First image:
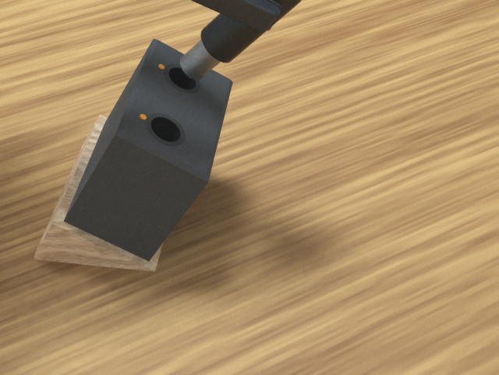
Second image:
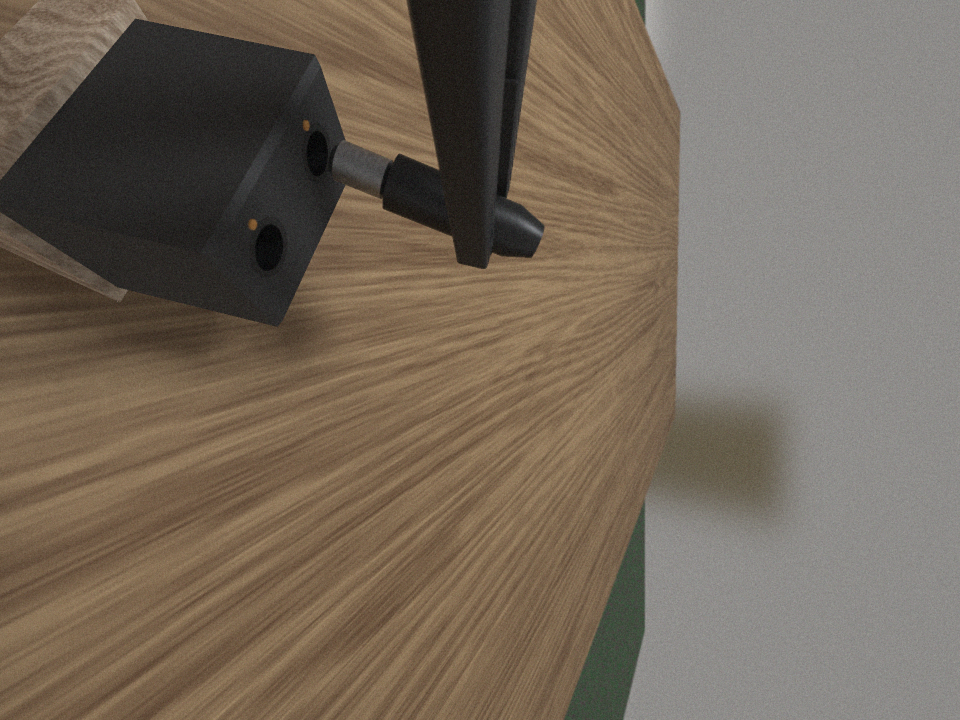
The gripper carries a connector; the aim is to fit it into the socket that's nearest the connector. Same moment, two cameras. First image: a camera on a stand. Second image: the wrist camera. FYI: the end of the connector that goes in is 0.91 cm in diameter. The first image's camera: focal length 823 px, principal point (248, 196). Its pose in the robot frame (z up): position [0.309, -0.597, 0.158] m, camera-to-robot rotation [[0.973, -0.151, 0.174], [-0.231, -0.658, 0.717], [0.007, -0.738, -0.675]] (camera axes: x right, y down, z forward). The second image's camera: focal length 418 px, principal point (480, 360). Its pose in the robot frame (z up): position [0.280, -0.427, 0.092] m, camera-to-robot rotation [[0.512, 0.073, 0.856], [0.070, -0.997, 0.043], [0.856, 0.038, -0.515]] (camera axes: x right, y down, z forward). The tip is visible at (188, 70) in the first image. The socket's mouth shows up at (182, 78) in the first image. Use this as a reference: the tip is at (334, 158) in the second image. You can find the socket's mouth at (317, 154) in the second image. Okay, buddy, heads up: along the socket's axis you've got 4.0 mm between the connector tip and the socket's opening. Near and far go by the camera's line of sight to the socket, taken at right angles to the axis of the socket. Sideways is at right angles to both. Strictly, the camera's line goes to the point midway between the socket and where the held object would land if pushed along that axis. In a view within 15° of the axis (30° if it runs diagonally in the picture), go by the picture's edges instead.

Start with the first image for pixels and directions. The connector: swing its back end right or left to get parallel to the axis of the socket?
Left
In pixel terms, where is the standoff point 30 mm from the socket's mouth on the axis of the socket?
(226, 8)
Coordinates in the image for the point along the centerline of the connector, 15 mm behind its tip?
(219, 43)
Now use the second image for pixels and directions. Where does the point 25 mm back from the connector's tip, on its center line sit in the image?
(435, 200)
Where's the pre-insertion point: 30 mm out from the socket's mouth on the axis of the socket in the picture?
(442, 181)
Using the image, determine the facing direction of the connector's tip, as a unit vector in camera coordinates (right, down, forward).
[-0.93, -0.34, -0.14]
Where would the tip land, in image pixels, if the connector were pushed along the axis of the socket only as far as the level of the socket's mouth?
(317, 154)
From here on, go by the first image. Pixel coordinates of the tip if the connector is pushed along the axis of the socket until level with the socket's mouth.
(183, 79)
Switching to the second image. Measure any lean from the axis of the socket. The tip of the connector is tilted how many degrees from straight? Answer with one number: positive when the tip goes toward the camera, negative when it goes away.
+9°
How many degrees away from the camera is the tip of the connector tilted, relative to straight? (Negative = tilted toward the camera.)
-9°
